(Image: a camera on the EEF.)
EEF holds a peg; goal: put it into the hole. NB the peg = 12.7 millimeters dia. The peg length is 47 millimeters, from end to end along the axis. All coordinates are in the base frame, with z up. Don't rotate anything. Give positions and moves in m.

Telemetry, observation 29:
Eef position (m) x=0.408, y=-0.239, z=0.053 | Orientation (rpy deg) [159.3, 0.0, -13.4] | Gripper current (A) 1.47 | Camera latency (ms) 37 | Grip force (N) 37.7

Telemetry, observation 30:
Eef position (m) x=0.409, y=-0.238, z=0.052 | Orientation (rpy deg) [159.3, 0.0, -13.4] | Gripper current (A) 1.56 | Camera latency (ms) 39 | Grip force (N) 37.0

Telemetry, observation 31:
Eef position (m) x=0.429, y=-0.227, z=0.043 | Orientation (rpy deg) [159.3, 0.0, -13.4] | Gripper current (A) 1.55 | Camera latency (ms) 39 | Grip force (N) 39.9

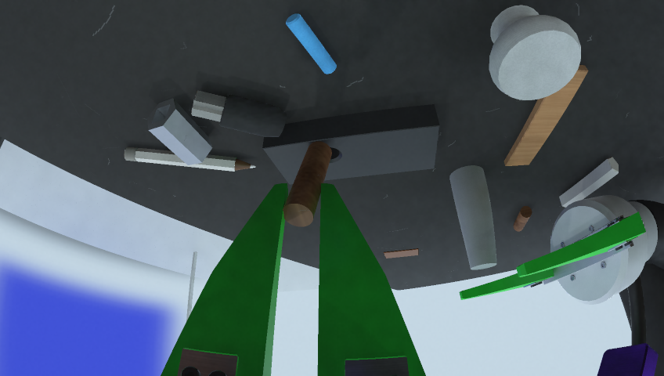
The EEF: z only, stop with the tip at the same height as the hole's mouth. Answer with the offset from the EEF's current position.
x=0.000, y=0.000, z=-0.003

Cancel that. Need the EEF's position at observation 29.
x=0.408, y=-0.239, z=0.053

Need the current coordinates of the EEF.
x=0.429, y=-0.227, z=0.043
